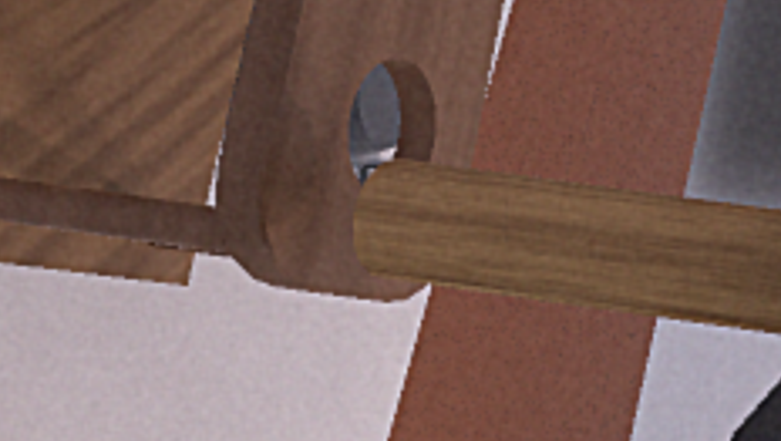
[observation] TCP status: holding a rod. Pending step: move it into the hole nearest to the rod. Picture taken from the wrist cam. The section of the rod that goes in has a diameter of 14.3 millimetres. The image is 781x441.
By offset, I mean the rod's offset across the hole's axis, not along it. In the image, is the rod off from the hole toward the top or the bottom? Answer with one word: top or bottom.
bottom
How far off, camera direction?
8.5 mm too close to the camera.
